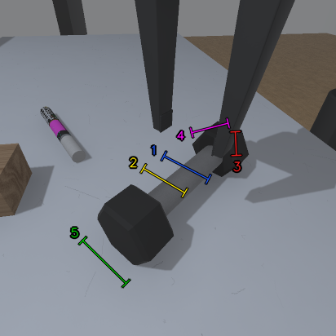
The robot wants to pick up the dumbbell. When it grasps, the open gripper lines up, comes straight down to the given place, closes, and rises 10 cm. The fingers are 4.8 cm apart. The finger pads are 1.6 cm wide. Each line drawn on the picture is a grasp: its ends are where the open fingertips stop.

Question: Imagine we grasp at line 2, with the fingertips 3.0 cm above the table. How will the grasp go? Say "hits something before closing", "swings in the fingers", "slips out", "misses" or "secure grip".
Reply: slips out
